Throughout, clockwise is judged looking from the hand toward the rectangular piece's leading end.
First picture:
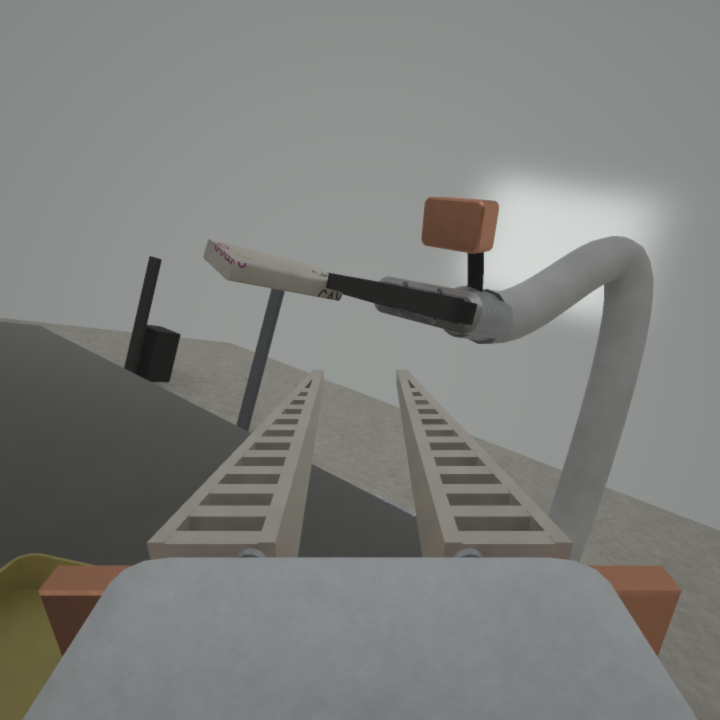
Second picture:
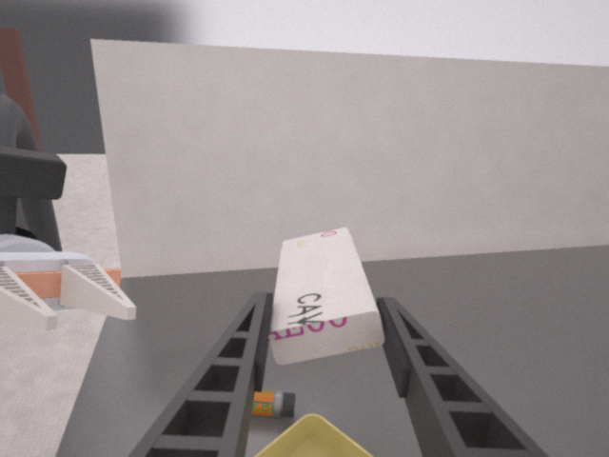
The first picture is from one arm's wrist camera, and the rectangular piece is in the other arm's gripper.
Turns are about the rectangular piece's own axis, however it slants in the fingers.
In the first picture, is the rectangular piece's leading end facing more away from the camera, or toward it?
toward
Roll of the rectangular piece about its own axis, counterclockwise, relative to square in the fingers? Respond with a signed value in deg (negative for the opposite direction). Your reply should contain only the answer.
16
